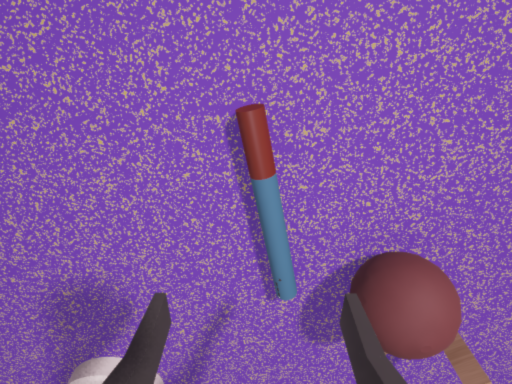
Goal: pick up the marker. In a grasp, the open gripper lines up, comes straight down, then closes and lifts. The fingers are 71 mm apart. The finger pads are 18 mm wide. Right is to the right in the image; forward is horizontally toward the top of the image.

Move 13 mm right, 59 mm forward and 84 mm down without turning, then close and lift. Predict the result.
It's held firmly, and lifts cleanly.

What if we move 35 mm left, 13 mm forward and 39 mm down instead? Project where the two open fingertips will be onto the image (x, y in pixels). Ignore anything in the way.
[116, 228] and [257, 228]

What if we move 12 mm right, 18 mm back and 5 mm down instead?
[203, 326] and [359, 327]

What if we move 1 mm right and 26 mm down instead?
[185, 265] and [331, 265]

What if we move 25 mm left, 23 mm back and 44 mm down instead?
[150, 275] and [274, 275]
